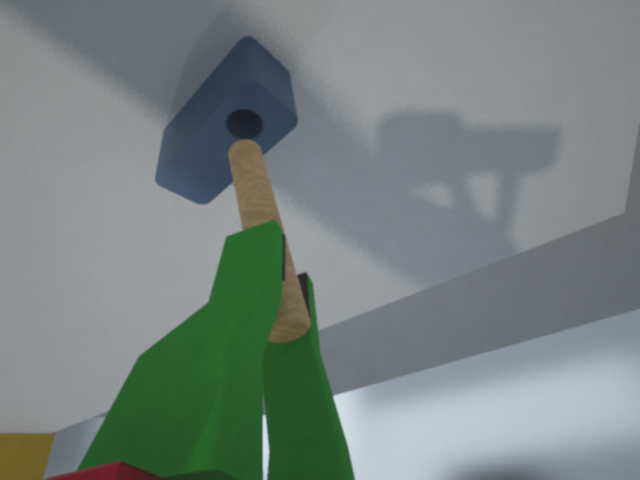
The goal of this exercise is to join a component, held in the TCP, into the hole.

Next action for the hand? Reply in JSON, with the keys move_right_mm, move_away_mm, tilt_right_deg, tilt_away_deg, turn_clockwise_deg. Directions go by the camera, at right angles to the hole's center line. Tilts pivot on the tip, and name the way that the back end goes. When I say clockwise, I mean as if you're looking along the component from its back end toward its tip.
{"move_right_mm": 0.4, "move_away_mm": 0.3, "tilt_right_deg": -7, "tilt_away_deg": 5, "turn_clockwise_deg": 0}
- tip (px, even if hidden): x=244, y=152
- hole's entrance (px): x=244, y=126
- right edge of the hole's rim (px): x=262, y=126
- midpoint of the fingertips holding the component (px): x=272, y=262
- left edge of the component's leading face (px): x=230, y=153
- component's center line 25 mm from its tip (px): x=253, y=188
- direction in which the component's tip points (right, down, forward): [-0.26, -0.75, 0.61]
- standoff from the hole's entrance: 20 mm
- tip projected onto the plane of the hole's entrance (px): x=244, y=125
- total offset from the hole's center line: 1 mm
